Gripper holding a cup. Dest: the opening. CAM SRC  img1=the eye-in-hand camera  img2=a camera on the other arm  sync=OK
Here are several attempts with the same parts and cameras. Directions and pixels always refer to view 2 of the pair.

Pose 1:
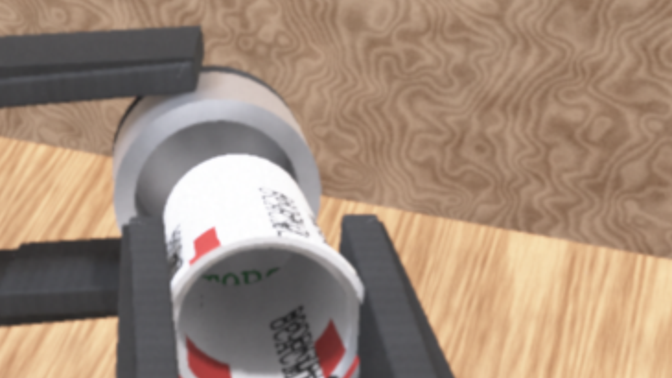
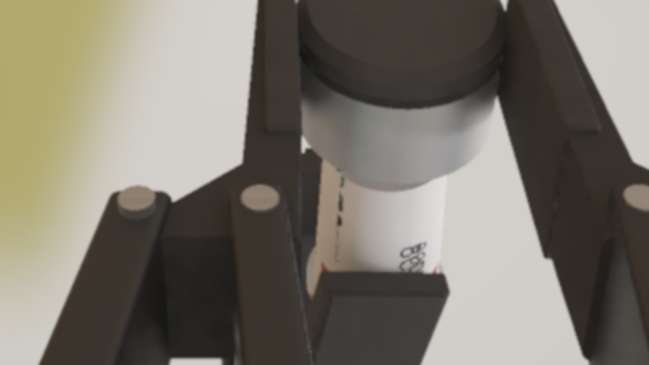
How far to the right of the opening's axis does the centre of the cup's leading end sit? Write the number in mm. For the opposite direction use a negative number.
-1
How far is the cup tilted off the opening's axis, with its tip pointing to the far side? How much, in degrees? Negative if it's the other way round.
0
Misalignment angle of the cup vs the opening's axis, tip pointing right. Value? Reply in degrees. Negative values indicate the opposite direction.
0

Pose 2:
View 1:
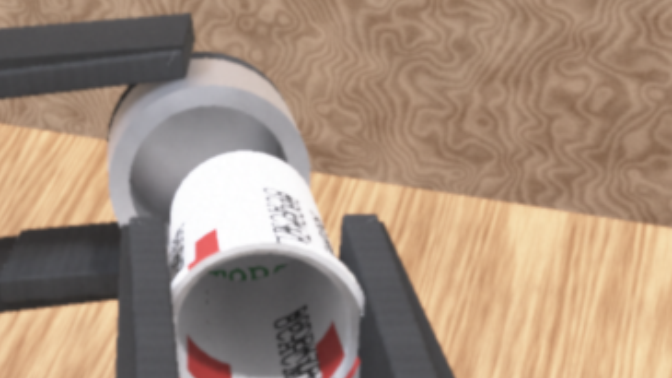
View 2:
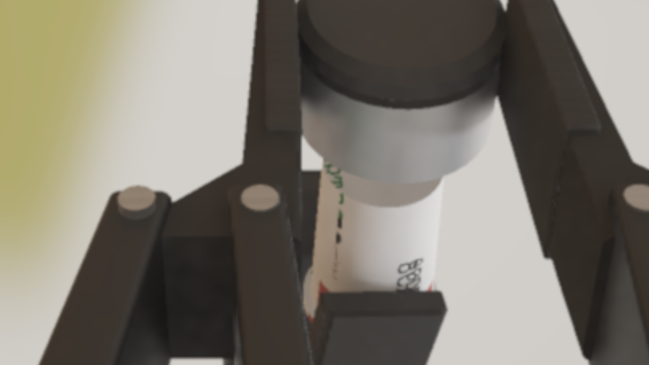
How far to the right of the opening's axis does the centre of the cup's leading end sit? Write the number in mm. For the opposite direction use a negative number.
-1
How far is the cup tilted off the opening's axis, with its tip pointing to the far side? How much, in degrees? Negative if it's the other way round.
2
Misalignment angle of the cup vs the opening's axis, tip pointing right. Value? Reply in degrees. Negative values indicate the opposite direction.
1

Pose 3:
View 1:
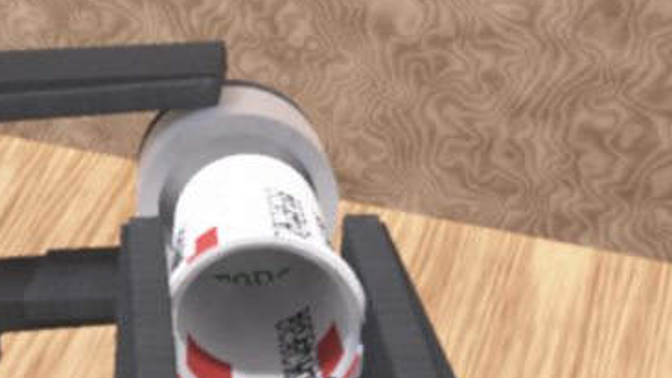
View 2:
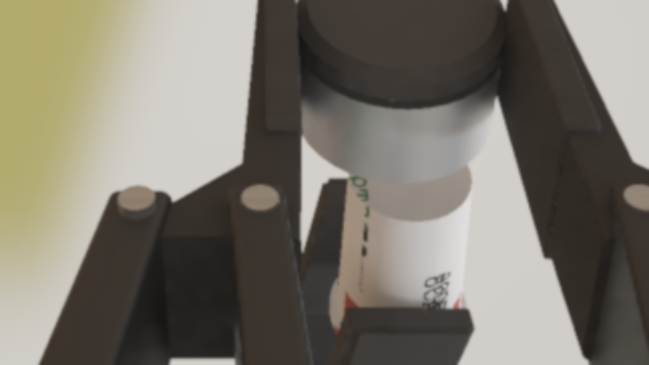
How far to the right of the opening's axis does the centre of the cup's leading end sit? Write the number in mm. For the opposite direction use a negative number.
4
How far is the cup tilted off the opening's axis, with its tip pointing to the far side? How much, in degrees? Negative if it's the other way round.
2
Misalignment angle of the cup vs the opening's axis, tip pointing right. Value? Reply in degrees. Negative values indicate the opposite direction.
0

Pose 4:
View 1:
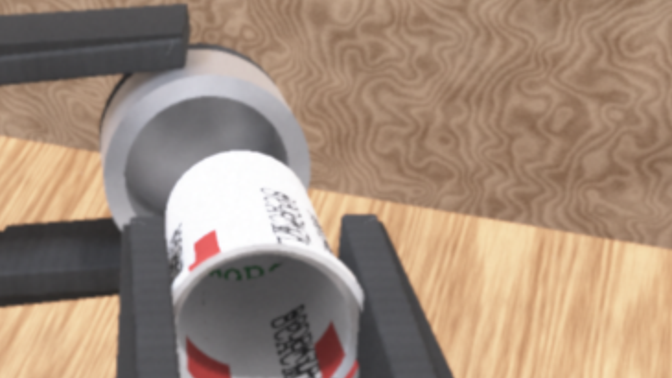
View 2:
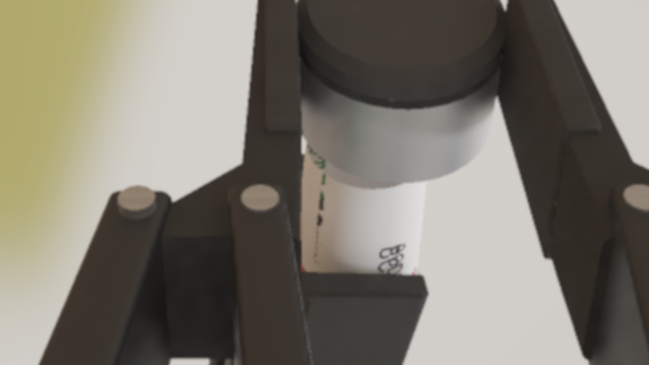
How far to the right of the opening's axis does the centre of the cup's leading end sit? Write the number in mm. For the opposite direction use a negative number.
-4
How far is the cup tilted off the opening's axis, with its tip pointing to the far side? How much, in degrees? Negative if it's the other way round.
3
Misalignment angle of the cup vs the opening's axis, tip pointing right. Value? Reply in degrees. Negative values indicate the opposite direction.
2

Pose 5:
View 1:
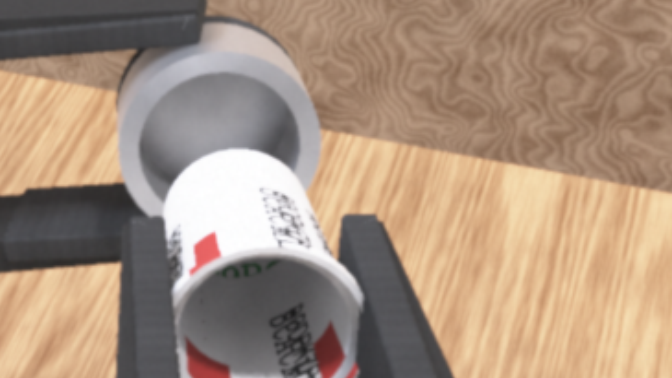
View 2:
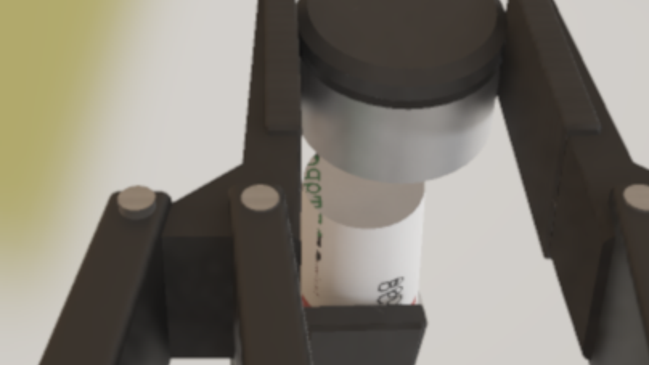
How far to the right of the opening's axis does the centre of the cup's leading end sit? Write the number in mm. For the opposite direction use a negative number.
-4
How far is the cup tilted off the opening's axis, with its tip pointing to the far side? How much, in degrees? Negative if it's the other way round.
0
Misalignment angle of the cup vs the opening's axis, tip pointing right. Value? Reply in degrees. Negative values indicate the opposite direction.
0

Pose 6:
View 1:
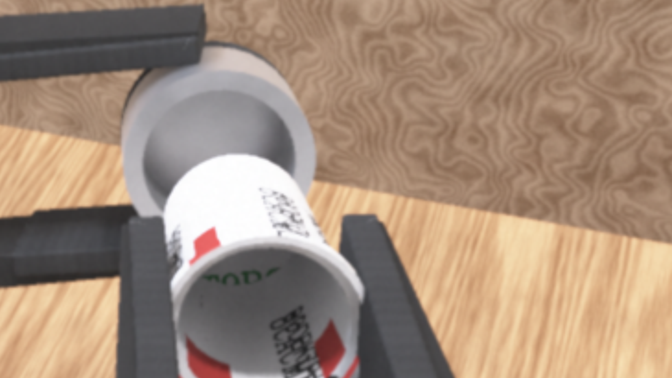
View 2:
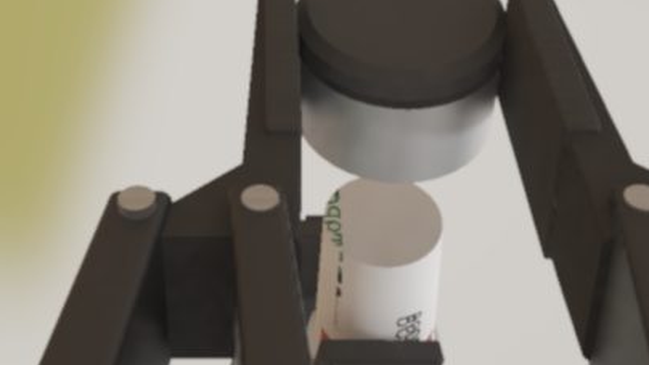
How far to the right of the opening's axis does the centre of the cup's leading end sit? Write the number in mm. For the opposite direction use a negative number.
0
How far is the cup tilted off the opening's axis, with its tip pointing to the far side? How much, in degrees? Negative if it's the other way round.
0
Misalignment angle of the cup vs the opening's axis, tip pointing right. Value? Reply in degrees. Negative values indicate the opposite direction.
0
